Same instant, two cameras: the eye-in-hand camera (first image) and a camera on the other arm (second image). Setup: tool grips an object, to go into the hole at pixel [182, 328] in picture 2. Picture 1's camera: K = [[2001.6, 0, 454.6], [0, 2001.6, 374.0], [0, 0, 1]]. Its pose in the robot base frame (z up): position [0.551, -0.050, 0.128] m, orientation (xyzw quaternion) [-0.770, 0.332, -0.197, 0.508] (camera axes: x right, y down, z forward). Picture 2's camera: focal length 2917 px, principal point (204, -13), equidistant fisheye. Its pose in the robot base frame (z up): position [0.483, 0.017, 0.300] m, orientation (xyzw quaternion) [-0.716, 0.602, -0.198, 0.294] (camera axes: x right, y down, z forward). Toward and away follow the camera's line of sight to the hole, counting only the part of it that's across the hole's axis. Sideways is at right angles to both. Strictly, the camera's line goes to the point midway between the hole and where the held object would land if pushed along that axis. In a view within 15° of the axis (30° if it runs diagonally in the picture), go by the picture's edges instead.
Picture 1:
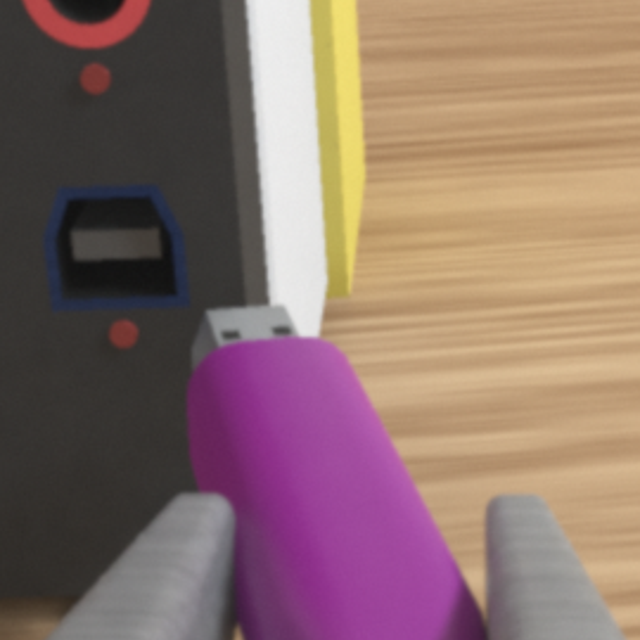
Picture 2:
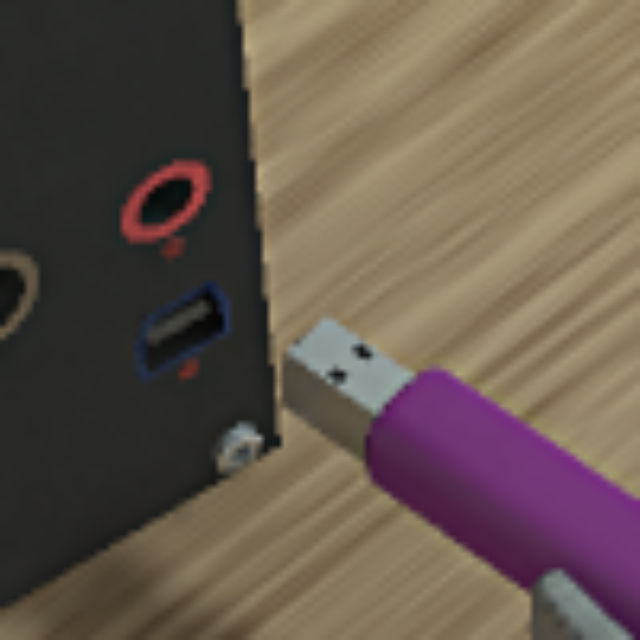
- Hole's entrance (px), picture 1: (114, 248)
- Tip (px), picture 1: (247, 354)
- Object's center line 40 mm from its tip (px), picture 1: (349, 608)
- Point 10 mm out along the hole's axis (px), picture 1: (91, 299)
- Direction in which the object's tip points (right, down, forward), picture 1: [-0.23, -0.35, 0.91]
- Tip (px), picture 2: (306, 356)
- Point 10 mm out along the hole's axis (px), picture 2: (242, 401)
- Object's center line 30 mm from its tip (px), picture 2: (552, 526)
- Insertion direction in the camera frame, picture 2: [-0.55, -0.60, 0.58]
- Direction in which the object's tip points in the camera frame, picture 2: [-0.72, -0.45, 0.52]
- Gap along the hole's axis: 5.7 mm
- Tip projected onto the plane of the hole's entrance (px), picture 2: (273, 316)
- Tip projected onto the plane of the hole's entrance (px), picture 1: (254, 324)
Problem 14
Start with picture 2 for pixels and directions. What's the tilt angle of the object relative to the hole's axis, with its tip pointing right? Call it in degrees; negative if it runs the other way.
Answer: -13.5
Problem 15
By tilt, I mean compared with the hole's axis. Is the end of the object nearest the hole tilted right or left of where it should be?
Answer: left
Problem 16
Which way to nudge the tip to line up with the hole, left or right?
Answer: Left
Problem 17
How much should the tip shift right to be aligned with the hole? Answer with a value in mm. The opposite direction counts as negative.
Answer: -7.3
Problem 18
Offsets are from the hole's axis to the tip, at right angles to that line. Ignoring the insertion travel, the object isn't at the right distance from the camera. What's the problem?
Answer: It's too far from the camera.
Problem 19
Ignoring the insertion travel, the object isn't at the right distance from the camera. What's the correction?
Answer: Bring it closer to the camera.
